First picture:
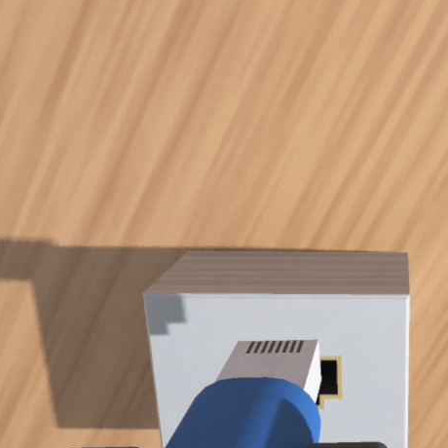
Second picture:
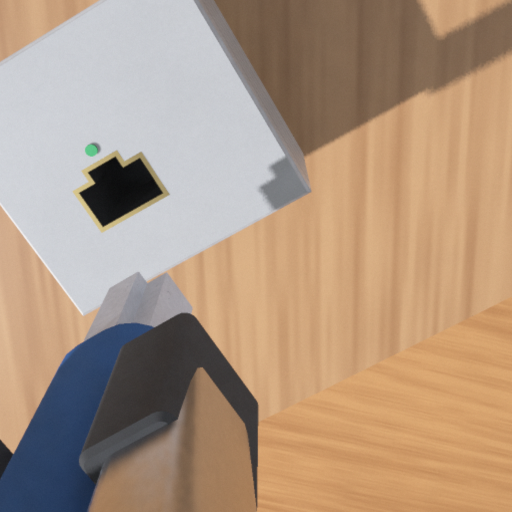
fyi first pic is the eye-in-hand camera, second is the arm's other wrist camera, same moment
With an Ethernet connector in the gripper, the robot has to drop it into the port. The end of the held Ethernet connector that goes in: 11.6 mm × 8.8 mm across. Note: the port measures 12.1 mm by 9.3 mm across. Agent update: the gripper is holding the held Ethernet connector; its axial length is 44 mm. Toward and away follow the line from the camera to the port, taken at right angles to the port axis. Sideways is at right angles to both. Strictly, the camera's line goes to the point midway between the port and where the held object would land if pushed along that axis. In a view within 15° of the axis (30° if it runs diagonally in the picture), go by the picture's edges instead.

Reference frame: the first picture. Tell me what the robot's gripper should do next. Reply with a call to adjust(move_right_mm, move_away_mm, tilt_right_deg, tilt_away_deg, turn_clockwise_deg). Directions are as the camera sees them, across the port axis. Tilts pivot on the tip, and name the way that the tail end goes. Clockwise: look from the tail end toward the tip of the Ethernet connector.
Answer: adjust(4.5, 12.3, 0, 0, 2)
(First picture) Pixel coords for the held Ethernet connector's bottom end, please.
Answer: [280, 359]
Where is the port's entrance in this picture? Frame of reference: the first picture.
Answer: [303, 377]
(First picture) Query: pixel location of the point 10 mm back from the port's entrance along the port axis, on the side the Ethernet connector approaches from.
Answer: [294, 409]
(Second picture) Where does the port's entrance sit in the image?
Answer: [121, 192]
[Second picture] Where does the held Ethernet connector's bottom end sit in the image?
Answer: [146, 308]
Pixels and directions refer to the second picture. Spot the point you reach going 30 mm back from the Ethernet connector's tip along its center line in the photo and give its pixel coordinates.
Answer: [89, 470]
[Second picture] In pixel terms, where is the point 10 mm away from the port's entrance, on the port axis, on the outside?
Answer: [106, 215]
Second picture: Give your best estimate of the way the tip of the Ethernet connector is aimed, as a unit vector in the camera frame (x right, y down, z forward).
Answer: [-0.01, -0.28, 0.96]
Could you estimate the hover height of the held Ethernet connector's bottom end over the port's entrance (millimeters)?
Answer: 17 mm
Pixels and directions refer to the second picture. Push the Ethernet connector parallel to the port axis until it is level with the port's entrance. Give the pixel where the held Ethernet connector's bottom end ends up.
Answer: [165, 254]
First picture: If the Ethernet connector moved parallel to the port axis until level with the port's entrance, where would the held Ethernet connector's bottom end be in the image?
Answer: [299, 310]
